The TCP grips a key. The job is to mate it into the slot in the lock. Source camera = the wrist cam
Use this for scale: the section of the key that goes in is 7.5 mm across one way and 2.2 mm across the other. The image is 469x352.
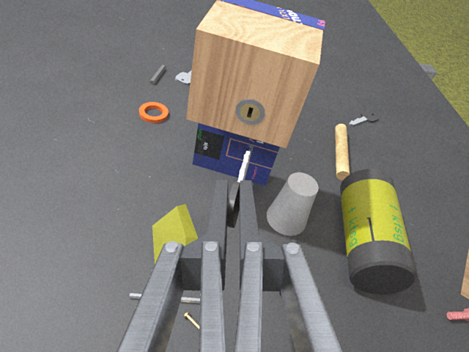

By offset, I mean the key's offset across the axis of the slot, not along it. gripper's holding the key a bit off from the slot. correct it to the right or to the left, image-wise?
to the left

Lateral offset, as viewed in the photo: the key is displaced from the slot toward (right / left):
Right

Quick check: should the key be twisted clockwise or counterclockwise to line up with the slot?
clockwise

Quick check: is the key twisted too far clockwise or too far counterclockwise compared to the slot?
counterclockwise

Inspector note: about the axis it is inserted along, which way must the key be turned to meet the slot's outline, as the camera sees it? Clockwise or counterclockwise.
clockwise
